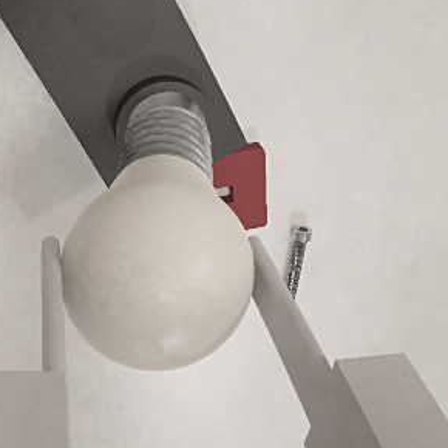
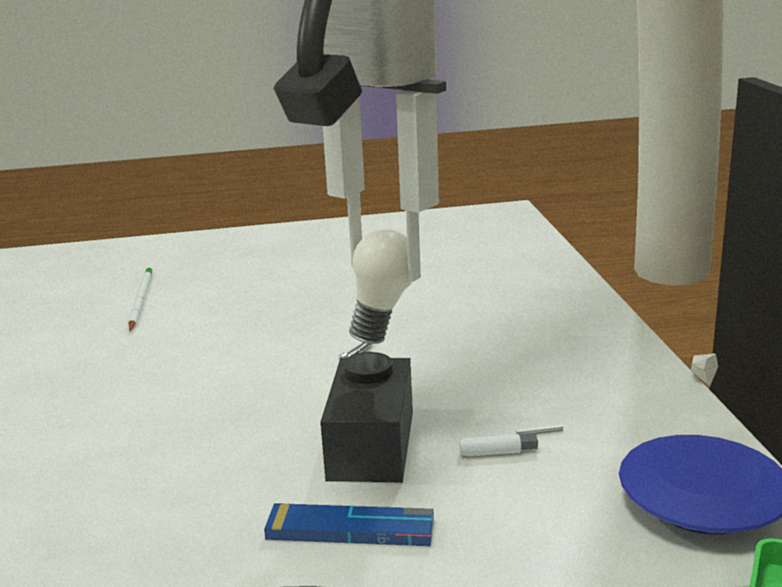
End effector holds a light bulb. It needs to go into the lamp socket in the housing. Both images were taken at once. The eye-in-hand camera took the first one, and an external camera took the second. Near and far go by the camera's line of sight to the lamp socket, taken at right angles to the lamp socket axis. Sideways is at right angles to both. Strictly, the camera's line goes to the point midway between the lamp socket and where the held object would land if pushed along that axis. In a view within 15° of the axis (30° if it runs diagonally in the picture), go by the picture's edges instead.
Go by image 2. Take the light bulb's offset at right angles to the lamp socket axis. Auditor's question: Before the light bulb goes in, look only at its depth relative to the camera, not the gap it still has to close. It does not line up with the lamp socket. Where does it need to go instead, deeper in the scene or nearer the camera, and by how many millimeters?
Deeper in the scene, 8 mm
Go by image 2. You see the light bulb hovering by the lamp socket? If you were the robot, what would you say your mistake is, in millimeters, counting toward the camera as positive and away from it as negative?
+8 mm
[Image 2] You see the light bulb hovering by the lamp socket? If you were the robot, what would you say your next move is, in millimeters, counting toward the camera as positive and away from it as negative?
-8 mm
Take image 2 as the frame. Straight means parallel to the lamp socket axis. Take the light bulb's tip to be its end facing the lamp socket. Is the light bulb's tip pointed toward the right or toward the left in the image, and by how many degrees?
Toward the left, 17°
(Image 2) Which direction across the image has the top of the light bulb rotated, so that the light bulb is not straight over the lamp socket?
Right
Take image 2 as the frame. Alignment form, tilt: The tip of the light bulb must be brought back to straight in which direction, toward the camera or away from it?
The tip must be brought back 2° away from the camera.
